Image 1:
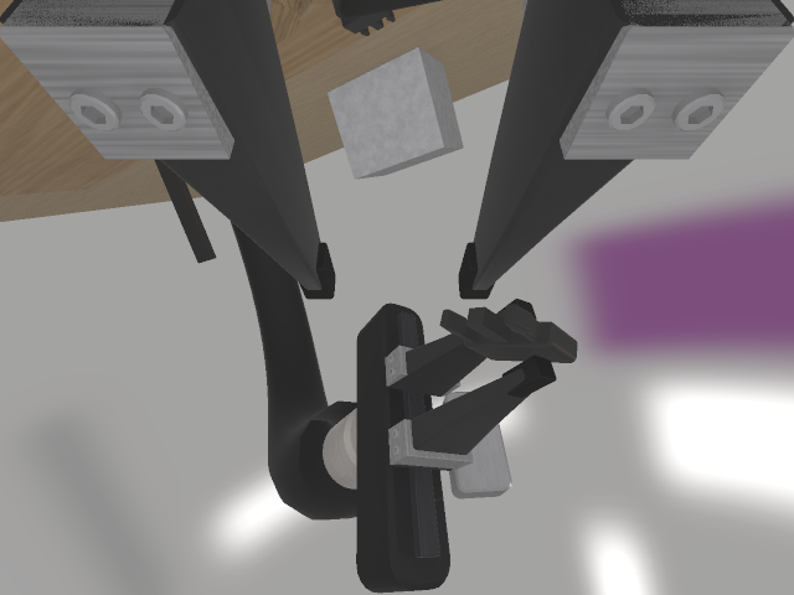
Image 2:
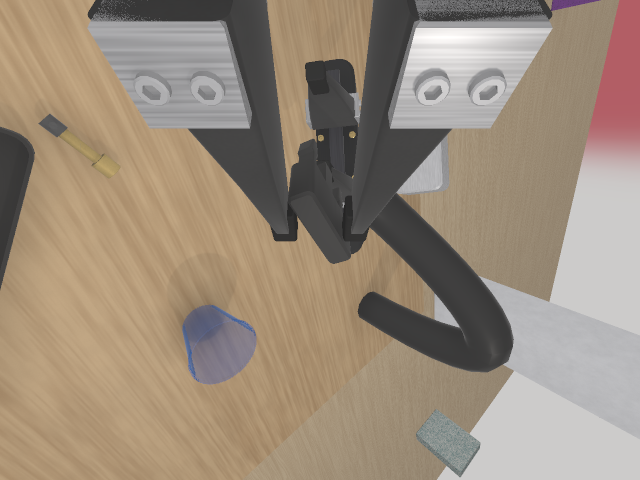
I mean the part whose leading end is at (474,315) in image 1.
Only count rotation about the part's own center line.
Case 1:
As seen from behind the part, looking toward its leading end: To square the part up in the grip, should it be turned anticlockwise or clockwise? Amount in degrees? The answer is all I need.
24° clockwise
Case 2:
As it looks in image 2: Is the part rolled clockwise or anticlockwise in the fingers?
Anticlockwise
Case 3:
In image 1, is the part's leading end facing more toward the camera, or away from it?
Toward
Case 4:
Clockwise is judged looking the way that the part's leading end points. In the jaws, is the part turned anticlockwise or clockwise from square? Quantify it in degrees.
24° anticlockwise
